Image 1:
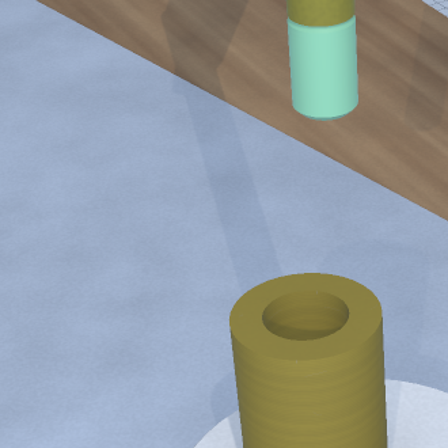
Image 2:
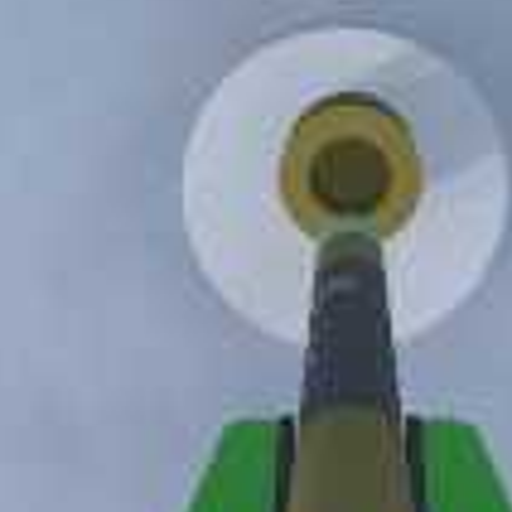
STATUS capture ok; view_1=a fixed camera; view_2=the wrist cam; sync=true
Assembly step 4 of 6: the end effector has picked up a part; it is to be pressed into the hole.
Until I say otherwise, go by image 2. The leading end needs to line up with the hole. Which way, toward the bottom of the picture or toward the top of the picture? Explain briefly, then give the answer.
Leading end at [349, 246], hole at [350, 178]
Gap along the axis ≈ 37.8 mm
Pushed straight in, it lands at [349, 210]
Its miss has a component of 32.4 px toward the bottom of the picture
Scale that way ≈ 5.81 px/mm
Offset = 32.4 / 5.81 = 5.6 mm
Answer: up

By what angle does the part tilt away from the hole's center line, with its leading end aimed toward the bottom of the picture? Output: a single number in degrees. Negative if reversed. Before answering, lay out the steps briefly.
Leading end at [349, 246]
50 mm back along its center line: [350, 320]
If it were straight, that would be at [350, 315]
The difference has a component of 5.0 px toward the bottom of the picture
At about 8.35 px/mm, that's 5.0 / 8.35 = 0.6 mm
Its back end leans asin(0.6 / 50) = 1° that way, so its leading end points toward the top of the picture
Answer: -1
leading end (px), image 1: [325, 108]
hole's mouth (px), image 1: [305, 315]
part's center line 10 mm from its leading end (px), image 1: [322, 45]
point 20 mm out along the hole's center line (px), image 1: [297, 208]
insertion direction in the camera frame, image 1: [0.03, 0.80, 0.60]
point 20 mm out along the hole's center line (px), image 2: [350, 193]
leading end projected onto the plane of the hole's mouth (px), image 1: [338, 319]
